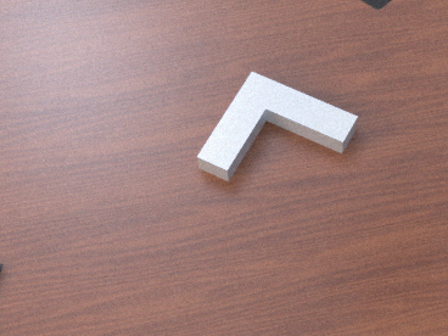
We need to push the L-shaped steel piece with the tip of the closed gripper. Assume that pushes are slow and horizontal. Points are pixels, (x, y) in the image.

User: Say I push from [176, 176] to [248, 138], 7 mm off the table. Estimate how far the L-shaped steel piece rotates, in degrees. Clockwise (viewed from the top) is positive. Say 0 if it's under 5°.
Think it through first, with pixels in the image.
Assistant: In the image, it goes mostly right.
The center of mass is at [271, 122].
The push's line passes through the center of mass.
Pushing right, through the center of mass, slides it with almost no turn.
Answer: 0
